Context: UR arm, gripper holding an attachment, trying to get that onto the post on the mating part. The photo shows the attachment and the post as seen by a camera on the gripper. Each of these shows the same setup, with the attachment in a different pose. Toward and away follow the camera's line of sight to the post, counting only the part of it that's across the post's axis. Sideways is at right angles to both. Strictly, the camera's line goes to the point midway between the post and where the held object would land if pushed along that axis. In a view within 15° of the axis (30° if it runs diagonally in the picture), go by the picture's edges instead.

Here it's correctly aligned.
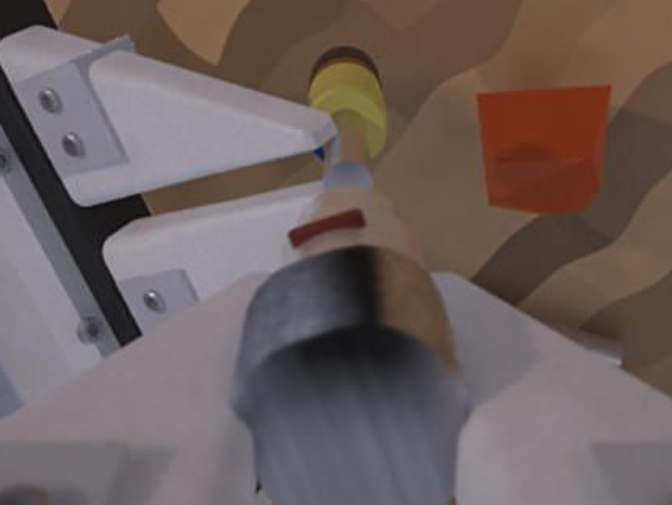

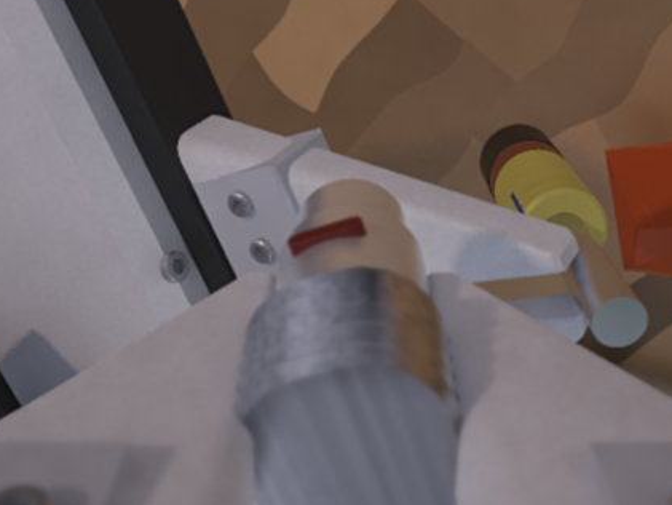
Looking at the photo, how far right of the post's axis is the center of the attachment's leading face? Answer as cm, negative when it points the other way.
-2.53
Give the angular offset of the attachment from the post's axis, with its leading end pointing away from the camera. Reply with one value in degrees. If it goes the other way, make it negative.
-5
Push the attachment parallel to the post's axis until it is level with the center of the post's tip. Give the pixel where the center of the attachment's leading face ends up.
(350, 226)
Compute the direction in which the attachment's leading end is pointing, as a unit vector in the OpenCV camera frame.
[0.01, -0.46, 0.89]

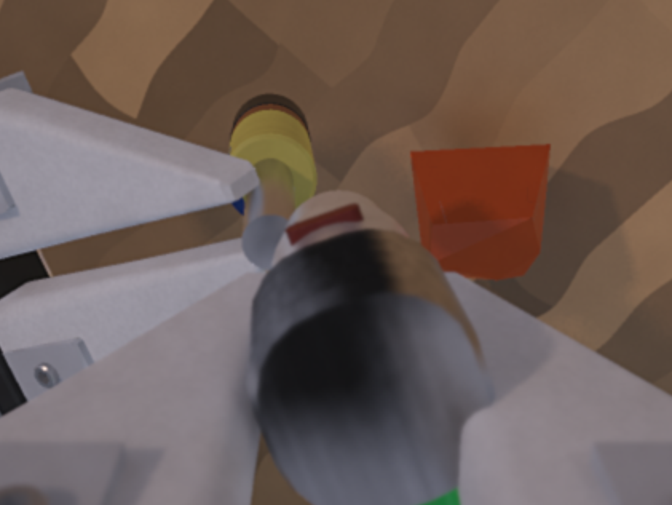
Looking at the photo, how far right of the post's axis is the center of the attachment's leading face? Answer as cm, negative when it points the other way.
+0.77
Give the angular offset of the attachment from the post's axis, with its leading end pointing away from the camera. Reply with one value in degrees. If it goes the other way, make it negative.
0
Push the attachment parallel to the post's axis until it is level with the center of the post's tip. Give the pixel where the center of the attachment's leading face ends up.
(337, 241)
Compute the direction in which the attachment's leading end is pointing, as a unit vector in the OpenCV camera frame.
[-0.07, -0.31, 0.95]
